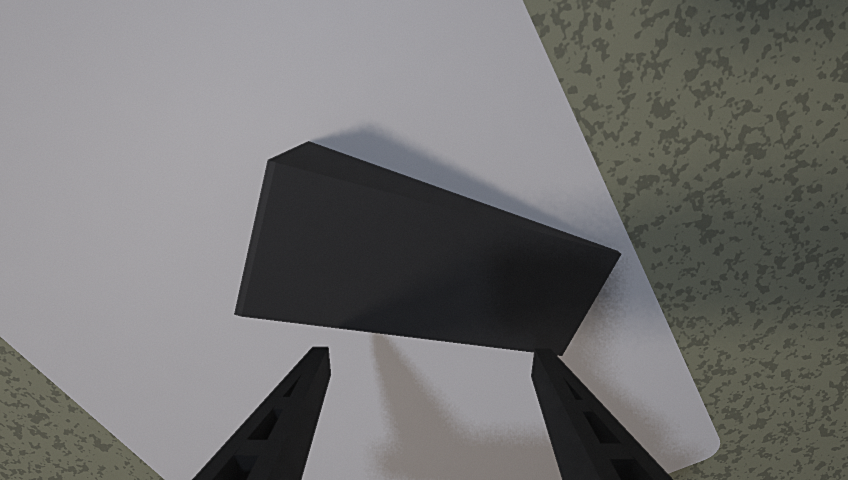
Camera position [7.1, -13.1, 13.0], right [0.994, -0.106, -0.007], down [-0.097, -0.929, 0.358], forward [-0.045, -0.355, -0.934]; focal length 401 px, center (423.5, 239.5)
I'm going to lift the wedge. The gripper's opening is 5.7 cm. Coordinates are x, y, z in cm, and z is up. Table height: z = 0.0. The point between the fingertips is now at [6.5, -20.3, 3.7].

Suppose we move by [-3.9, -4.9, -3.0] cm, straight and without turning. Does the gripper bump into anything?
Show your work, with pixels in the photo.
Path of the gripper's tip: [431, 361] to [344, 421]
Height above the table: 3.7 cm to 0.7 cm
Nothing is in the way.
Answer: No
